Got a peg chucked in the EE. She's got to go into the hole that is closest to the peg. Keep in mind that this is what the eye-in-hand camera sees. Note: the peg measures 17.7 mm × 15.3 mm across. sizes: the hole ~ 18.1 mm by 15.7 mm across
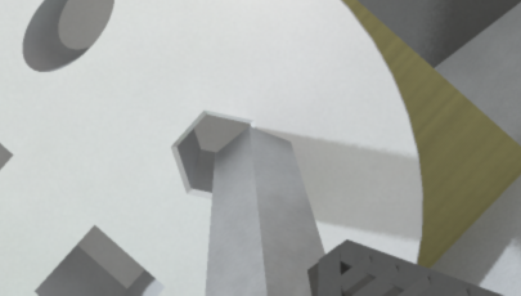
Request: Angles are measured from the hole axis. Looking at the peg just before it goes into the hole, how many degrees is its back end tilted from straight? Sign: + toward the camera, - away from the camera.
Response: +2°

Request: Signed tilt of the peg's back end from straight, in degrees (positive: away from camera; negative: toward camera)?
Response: -2°

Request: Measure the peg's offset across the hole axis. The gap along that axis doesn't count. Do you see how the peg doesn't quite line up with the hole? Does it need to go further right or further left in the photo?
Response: It needs to go further left.

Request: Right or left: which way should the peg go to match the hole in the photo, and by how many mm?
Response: Left, 7.4 mm

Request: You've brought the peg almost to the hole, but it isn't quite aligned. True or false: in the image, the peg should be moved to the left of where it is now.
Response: True

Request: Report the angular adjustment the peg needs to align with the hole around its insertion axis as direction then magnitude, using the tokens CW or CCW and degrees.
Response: CCW 9

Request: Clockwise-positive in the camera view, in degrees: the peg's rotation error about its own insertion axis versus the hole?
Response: 9°

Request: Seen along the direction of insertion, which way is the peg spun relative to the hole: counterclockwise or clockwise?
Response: It's spun clockwise.

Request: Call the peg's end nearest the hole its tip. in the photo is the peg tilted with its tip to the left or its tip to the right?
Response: left

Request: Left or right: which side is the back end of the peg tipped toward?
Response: Right

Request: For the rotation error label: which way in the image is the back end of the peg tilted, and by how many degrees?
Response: Right, 2°

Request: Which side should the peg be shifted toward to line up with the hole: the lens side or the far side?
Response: the lens side
